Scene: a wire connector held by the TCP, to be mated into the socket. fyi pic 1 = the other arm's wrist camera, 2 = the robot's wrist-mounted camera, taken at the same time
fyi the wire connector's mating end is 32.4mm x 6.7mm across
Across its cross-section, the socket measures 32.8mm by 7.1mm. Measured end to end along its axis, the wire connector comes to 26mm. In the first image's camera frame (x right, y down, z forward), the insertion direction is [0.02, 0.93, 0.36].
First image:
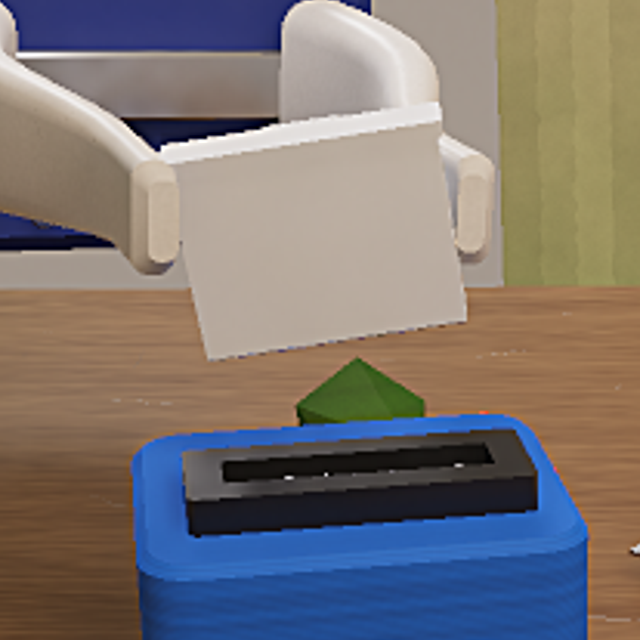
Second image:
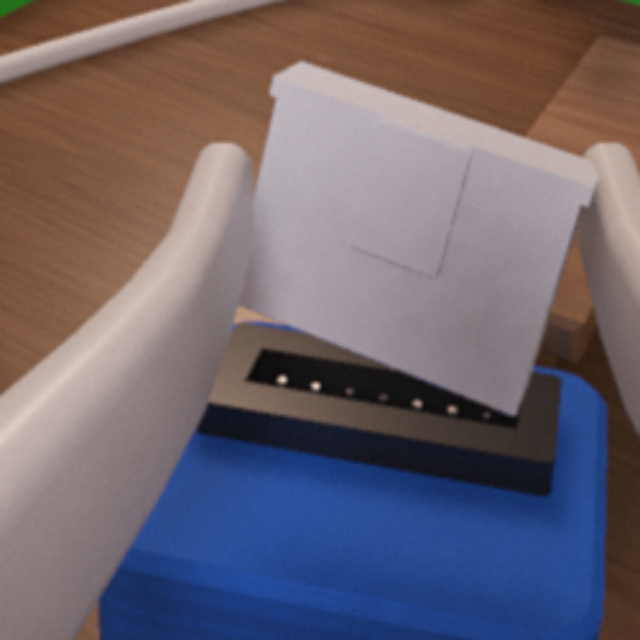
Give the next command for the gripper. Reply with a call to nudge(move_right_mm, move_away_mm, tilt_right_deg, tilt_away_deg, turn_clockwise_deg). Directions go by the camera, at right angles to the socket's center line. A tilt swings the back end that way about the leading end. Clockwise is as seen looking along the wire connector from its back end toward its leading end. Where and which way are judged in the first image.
nudge(1.8, -10.9, 8, 6, -8)
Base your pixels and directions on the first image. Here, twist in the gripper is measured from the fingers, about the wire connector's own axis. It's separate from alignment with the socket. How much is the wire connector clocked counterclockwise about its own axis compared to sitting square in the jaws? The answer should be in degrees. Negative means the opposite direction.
-17
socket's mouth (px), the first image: [357, 462]
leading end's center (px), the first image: [338, 331]
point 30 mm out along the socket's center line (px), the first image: [349, 223]
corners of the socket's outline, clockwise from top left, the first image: [220, 461], [484, 442], [495, 463], [223, 483]
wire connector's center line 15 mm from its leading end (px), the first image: [316, 220]
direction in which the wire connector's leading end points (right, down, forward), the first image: [0.16, 0.88, 0.46]
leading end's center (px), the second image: [378, 344]
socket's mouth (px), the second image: [384, 386]
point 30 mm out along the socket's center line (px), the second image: [401, 159]
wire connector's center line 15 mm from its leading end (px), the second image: [411, 219]
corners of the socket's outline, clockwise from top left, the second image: [261, 347], [522, 392], [517, 429], [243, 381]
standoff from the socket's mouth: 13.3 mm
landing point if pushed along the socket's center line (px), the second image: [370, 447]
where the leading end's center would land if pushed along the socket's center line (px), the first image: [341, 431]
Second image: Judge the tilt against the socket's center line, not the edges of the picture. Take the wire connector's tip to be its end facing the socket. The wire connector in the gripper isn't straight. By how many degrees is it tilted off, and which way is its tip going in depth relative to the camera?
4°, tip toward the camera
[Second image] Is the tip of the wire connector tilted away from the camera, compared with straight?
No
